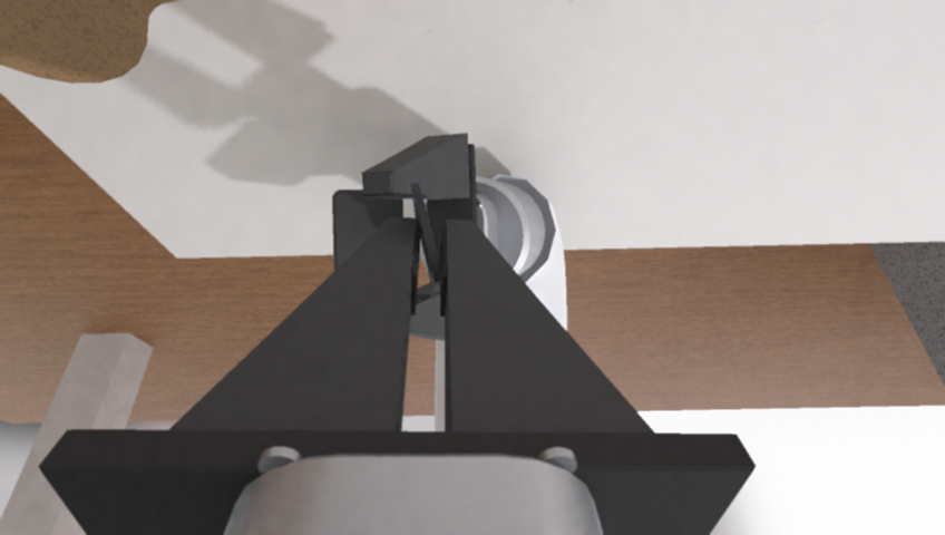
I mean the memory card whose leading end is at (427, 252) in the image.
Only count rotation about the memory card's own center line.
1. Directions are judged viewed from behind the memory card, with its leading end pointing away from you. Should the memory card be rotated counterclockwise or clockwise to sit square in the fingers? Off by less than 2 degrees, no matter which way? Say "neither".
Clockwise
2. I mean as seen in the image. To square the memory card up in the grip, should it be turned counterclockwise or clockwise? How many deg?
16 degrees clockwise
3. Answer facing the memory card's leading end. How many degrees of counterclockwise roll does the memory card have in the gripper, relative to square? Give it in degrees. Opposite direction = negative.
-16
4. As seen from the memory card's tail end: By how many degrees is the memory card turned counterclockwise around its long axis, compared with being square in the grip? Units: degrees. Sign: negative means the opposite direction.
16
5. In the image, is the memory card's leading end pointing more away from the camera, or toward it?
Away
